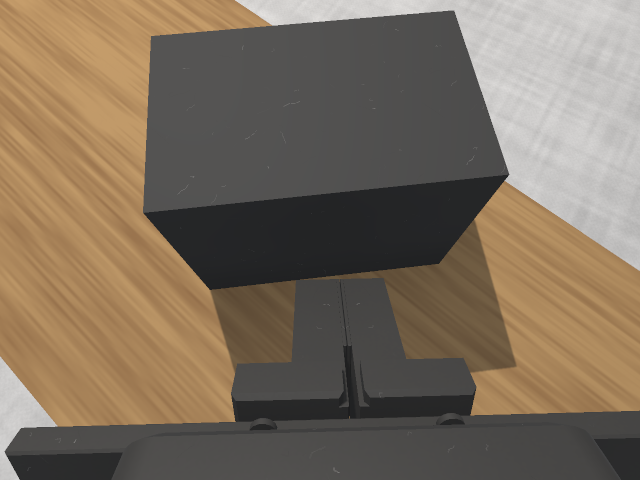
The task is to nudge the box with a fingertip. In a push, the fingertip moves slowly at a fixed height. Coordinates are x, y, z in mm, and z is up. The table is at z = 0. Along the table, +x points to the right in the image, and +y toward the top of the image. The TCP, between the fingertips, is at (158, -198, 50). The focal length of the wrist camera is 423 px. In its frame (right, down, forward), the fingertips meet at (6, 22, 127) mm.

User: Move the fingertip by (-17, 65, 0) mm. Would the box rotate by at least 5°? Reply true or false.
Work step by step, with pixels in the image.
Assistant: The push goes from (339, 311) to (289, 132).
In the image, it goes mostly up.
The center of mass is at (316, 167). Projected to the push's height, it's at (316, 148).
The push's line passes left of the center of mass.
Pushing up, left of the center of mass, turns it clockwise.
Answer: true
